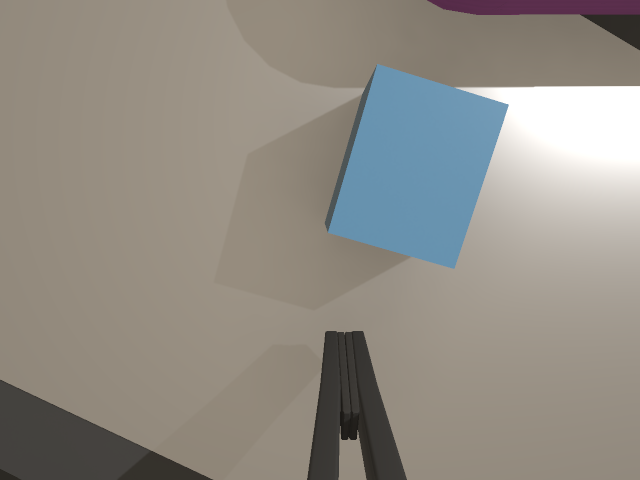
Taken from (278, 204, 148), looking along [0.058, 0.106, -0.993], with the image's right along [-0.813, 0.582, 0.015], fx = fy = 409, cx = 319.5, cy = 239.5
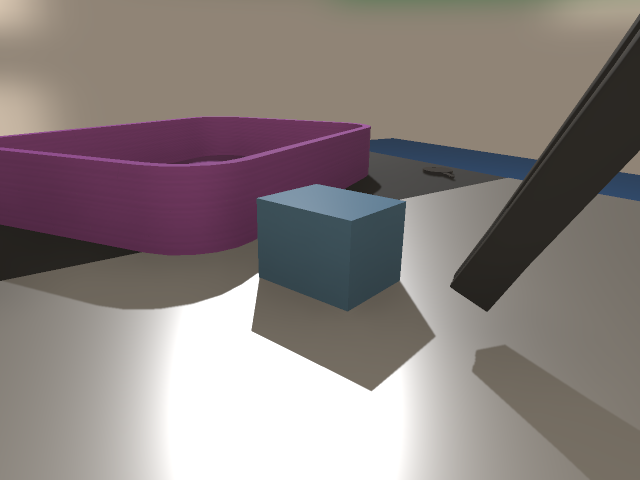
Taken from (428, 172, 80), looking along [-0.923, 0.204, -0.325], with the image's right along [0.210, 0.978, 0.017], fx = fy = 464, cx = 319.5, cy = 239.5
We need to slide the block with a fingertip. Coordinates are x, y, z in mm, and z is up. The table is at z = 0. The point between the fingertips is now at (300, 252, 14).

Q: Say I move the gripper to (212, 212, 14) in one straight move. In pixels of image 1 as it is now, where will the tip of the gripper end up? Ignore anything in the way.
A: (497, 90)

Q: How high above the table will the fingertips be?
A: 14 mm

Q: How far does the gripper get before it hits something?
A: About 31 mm
